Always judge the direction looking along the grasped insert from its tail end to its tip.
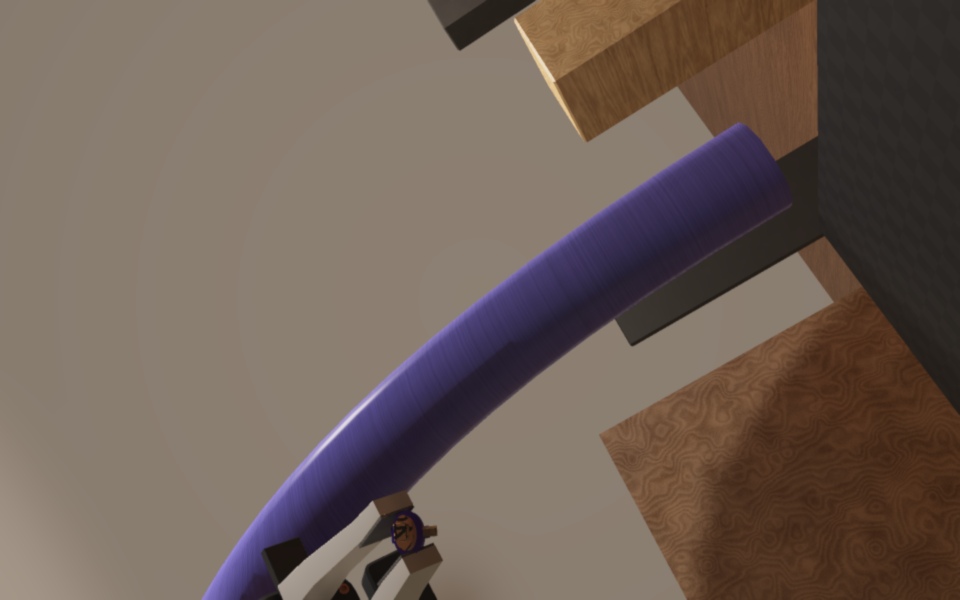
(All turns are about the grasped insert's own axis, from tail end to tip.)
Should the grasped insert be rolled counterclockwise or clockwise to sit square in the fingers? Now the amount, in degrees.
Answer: 24.4° clockwise
